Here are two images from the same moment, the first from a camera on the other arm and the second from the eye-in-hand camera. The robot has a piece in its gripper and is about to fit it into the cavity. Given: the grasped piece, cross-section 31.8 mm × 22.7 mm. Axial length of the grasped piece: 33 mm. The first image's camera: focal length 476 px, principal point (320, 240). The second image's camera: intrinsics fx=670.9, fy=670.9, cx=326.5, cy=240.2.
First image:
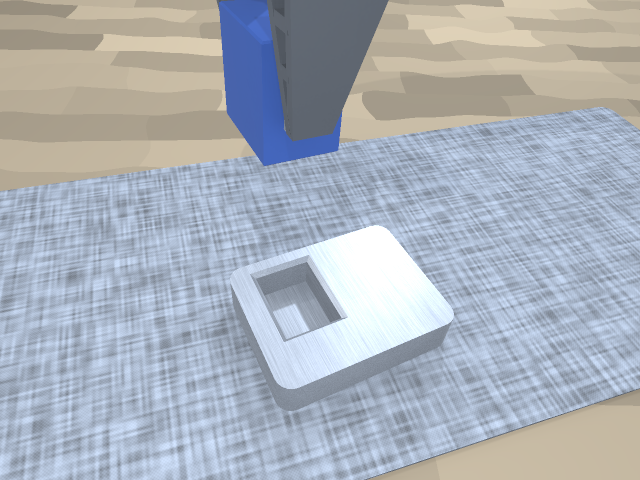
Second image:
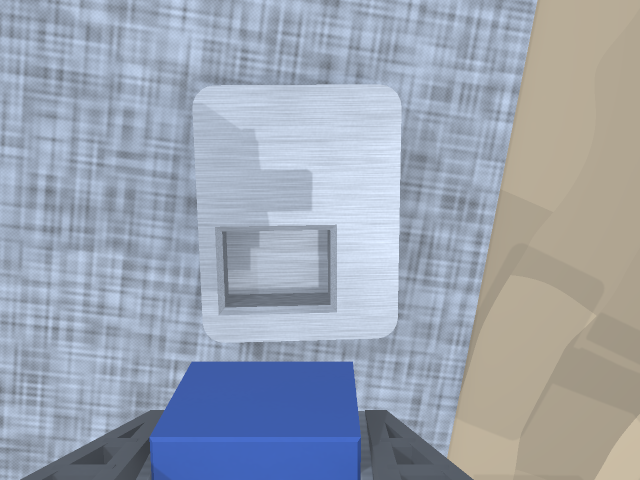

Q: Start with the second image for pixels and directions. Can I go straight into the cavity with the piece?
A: No. Swing the piece's back end 4° to the right and 2° away from the viewer, pivoting on its leading end. Move the piece 8 mm toward the viewer. Then slide it straight in.
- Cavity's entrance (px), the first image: (297, 295)
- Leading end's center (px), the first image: (280, 132)
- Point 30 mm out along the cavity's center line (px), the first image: (299, 247)
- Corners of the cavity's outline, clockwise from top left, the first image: (255, 275), (307, 259), (342, 315), (286, 336)
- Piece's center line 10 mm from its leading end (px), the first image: (280, 101)
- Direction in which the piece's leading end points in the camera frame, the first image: [-0.06, 0.75, 0.66]
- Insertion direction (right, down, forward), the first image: [-0.05, 0.70, 0.72]
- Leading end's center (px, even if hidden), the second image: (273, 414)
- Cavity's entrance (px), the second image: (277, 270)
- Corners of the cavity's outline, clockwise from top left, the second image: (221, 232), (330, 231), (331, 306), (224, 309)
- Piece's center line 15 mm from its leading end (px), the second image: (266, 450)
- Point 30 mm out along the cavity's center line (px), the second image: (275, 298)
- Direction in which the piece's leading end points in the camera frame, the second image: [0.00, -0.18, 0.98]
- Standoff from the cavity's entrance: 83 mm
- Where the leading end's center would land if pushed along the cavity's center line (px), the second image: (277, 293)
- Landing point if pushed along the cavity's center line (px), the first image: (281, 300)
